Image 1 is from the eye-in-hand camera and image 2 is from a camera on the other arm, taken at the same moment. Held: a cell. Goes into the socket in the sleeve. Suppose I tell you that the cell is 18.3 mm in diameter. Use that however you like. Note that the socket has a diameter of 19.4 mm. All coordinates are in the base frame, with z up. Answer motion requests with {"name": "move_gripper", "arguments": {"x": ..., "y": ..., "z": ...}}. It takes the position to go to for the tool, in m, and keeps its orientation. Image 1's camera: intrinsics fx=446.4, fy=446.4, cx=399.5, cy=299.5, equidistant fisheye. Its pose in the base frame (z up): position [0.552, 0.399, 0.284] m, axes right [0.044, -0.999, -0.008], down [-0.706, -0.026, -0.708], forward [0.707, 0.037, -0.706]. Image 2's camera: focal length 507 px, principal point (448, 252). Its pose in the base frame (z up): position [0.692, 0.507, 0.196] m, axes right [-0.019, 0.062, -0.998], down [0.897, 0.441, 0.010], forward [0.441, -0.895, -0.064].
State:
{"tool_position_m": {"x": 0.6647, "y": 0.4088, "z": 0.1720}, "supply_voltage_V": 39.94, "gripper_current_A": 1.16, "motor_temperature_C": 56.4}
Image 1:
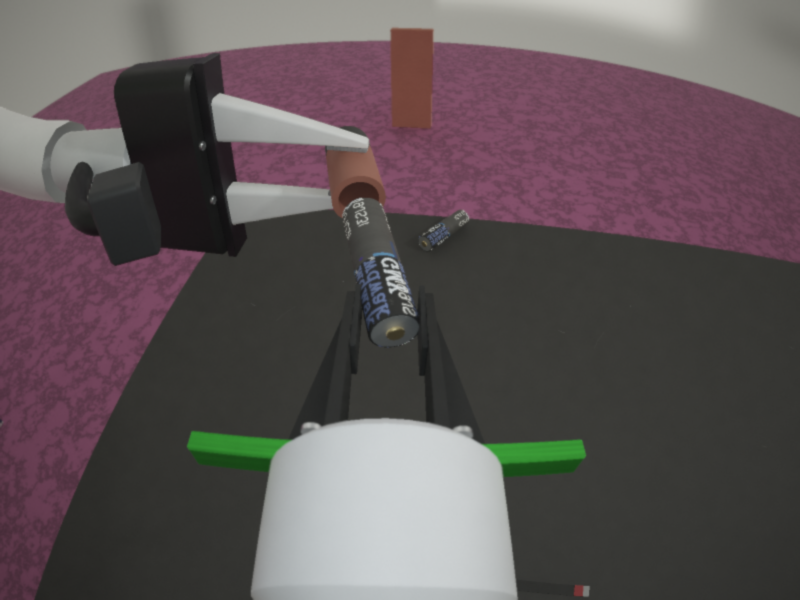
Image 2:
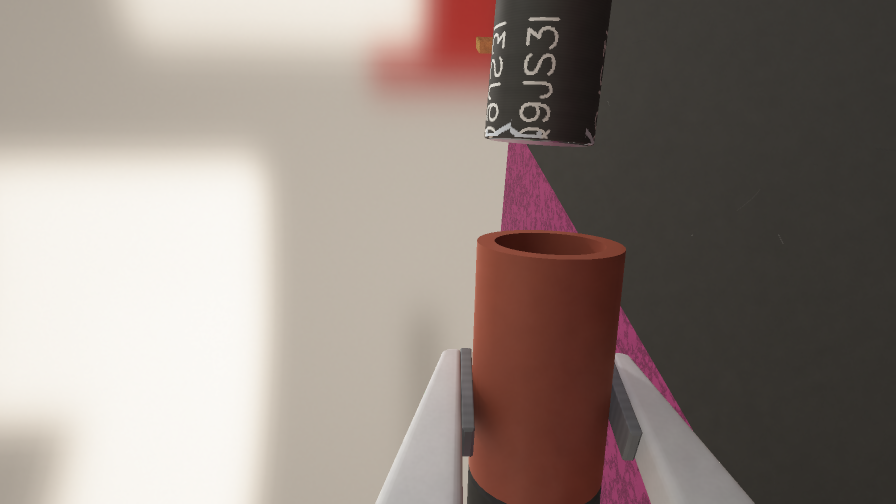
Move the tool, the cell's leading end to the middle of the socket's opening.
{"name": "move_gripper", "arguments": {"x": 0.6814, "y": 0.4129, "z": 0.1692}}
